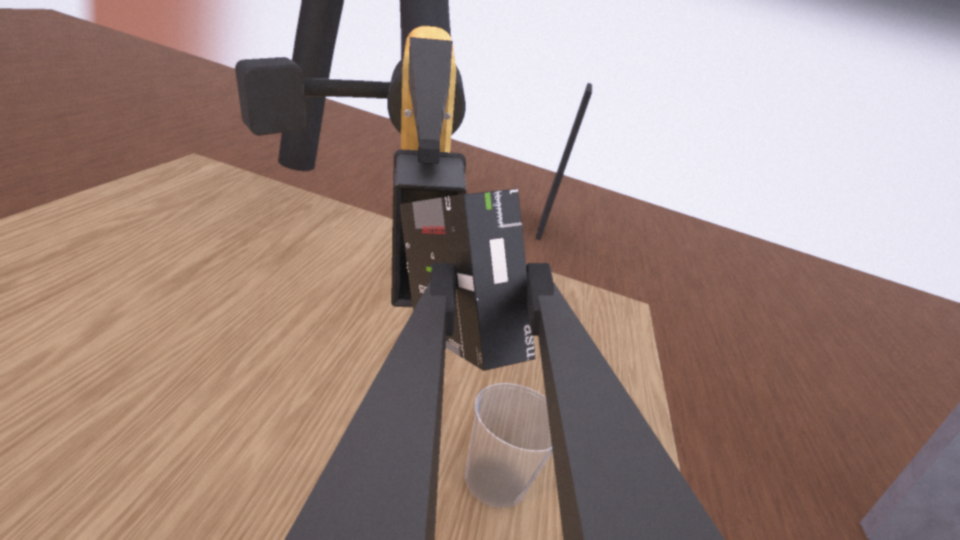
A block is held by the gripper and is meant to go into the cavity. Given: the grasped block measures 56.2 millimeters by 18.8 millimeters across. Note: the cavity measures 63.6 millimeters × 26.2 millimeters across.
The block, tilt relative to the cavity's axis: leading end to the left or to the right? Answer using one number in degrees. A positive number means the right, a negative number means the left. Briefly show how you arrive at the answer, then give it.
Leading end at (427, 264)
50 mm back along its center line: (466, 272)
If it were straight, that would be at (427, 338)
The difference has a component of 38.1 px to the right
At about 2.68 px/mm, that's 38.1 / 2.68 = 14.2 mm
Its tail end leans asin(14.2 / 50) = 16° that way, so its leading end points to the left
=> -16
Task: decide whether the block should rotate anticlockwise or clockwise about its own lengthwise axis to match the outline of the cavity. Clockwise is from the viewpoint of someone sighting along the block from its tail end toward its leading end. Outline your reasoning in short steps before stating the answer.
Across its leading end, its midline runs from (419, 202) to (435, 325)
Matched to the cavity, that would run from (425, 201) to (429, 326)
So it's rolled about 6° anticlockwise
=> clockwise
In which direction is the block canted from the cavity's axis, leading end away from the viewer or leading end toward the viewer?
away
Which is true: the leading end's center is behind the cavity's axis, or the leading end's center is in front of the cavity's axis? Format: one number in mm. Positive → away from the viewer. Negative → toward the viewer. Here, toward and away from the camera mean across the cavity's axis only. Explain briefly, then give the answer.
Leading end at (427, 264), cavity at (426, 251)
Gap along the axis ≈ 21.9 mm
Pushed straight in, it lands at (427, 239)
Its miss has a component of 12.5 px toward the viewer
Scale that way ≈ 1.74 px/mm
Offset = 12.5 / 1.74 = 7.2 mm
=> -7.2
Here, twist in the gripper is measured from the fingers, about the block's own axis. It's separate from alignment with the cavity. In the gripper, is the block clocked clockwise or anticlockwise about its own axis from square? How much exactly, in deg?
7 degrees anticlockwise
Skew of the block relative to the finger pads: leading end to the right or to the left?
left
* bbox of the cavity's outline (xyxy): [398, 191, 458, 303]
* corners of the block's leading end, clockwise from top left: (399, 204), (439, 200), (454, 321), (415, 329)
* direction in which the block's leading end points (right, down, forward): [-0.37, -0.07, 0.93]
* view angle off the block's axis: 17 degrees
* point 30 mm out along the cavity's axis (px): (426, 288)
